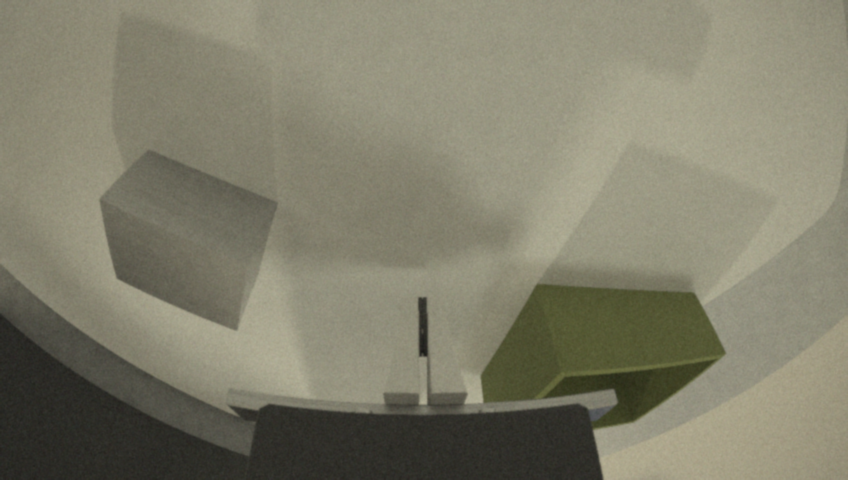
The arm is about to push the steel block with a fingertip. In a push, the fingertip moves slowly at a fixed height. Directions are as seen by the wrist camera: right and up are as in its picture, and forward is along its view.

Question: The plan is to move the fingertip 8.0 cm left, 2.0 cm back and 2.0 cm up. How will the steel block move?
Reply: It slides along with almost no turn.

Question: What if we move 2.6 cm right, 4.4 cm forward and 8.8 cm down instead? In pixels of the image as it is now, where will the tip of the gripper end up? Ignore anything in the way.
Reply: (467, 433)

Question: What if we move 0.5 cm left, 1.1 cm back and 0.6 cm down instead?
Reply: (408, 322)
